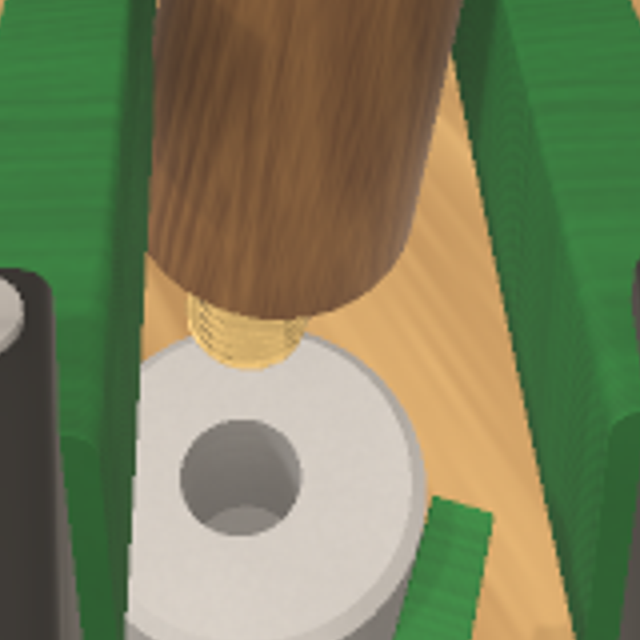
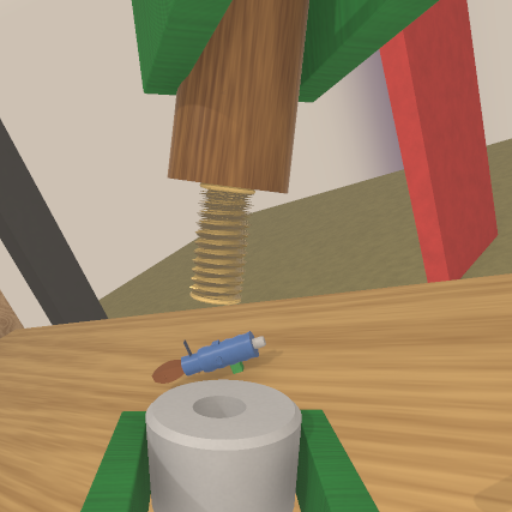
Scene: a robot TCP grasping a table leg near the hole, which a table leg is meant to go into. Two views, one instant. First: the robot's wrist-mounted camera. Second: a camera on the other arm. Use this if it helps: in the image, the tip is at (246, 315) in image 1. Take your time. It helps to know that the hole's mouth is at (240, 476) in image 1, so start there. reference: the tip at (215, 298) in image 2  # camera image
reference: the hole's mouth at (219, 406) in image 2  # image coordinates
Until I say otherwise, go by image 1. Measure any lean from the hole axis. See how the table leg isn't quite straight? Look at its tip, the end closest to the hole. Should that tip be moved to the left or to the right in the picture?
Right
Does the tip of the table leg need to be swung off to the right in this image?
Yes.
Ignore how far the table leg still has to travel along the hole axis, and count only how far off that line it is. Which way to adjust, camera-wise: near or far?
Near.
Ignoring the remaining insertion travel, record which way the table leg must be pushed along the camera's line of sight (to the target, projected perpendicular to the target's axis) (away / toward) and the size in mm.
Toward, 4.7 mm
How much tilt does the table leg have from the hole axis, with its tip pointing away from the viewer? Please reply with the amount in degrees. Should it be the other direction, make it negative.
1
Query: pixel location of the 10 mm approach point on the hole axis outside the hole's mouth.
(238, 426)
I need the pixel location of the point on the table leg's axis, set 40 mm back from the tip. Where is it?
(307, 13)
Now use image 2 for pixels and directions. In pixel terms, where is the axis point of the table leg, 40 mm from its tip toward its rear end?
(244, 37)
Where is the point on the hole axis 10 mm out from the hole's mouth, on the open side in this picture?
(219, 358)
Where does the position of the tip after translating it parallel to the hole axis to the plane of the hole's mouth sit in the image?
(215, 396)
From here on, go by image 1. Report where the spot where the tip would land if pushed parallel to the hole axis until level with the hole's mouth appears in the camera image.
(251, 425)
